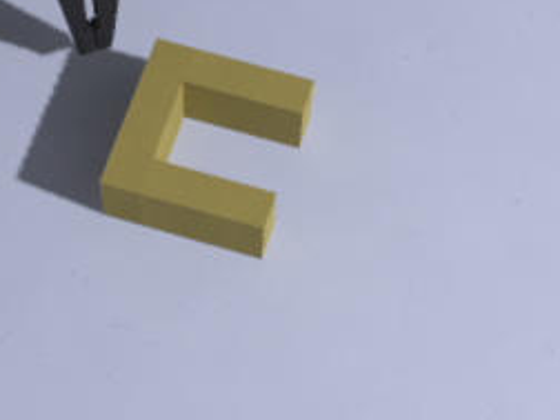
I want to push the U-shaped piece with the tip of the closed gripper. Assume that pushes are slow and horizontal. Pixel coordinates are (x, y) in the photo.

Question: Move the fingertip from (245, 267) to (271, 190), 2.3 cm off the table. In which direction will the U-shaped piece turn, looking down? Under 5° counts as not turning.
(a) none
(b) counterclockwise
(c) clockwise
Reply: b
